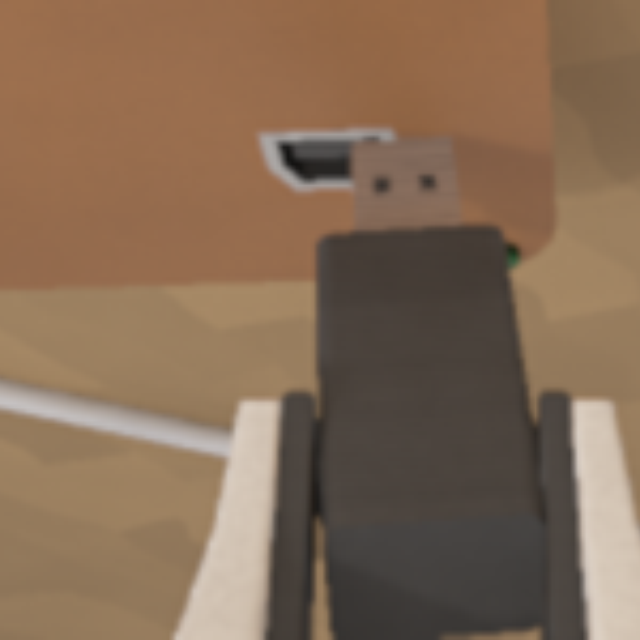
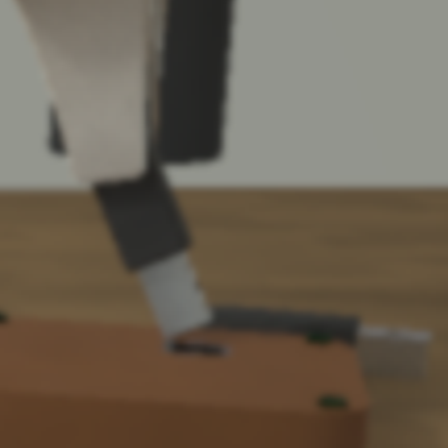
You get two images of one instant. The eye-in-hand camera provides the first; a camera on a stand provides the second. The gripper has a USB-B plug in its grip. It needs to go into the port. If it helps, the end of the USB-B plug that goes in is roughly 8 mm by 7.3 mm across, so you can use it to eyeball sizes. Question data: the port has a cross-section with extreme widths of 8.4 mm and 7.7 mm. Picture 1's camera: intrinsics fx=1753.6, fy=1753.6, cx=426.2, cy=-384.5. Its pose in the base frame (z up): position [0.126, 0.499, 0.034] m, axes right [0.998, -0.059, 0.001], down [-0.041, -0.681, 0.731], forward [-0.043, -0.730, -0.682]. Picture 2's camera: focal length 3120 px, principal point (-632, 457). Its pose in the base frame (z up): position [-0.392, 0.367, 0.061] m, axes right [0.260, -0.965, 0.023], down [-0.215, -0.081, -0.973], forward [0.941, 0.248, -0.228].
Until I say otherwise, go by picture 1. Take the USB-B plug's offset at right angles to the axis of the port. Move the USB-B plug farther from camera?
Yes
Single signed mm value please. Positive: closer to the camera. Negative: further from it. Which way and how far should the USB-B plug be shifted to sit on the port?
-2
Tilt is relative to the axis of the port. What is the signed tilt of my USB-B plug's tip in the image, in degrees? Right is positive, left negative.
-3°
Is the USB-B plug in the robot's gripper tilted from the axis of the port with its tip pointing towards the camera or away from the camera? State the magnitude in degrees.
Away, 26 degrees
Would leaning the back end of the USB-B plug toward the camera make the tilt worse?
Yes
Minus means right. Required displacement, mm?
6 mm
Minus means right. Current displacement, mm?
-6 mm
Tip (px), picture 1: (402, 174)
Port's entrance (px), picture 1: (332, 160)
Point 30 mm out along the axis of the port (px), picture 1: (317, 561)
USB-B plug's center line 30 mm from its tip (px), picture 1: (427, 477)
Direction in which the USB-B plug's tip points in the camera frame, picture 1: [-0.07, -0.35, 0.93]
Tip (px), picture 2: (189, 328)
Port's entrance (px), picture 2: (197, 349)
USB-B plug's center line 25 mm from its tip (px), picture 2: (130, 183)
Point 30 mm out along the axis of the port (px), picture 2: (213, 160)
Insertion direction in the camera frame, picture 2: [-0.02, 0.97, 0.23]
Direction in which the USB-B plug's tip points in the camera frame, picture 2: [0.38, 0.93, 0.01]
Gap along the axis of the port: 2 mm
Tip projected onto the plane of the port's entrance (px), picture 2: (188, 341)
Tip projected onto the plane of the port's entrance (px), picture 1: (402, 149)
